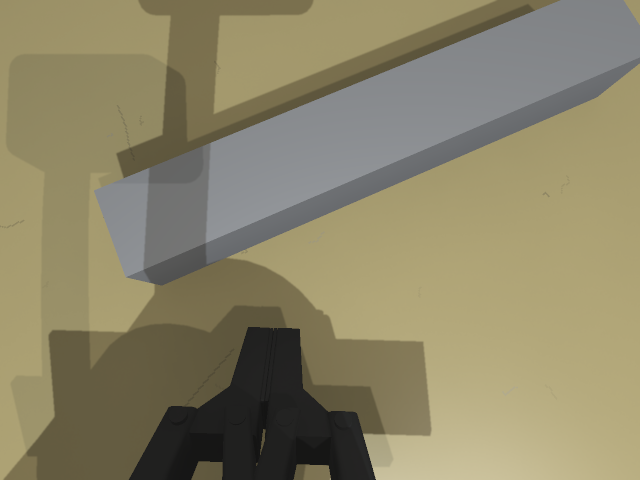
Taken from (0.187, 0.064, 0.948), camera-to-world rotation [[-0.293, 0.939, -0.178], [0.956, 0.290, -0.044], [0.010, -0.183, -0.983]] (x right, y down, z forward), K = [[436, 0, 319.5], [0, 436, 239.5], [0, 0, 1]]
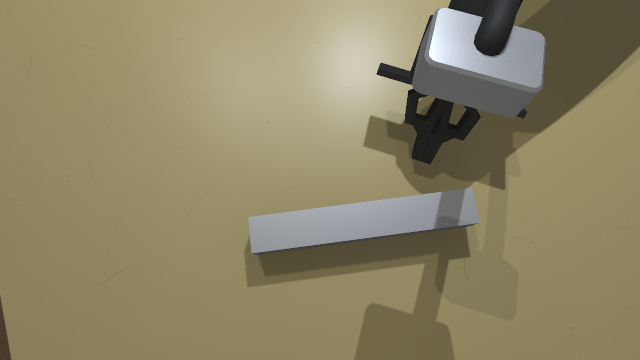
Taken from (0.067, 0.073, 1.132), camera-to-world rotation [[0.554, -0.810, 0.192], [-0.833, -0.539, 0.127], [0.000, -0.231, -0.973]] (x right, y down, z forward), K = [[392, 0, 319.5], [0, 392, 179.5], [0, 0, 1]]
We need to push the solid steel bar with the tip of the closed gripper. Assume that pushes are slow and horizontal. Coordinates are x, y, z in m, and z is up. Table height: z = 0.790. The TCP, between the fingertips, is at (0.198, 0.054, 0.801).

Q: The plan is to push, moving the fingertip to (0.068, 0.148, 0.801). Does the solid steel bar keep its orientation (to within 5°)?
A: Yes

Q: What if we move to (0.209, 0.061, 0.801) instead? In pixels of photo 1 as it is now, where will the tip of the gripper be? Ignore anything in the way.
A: (284, 384)

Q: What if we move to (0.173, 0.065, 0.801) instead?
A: (329, 280)
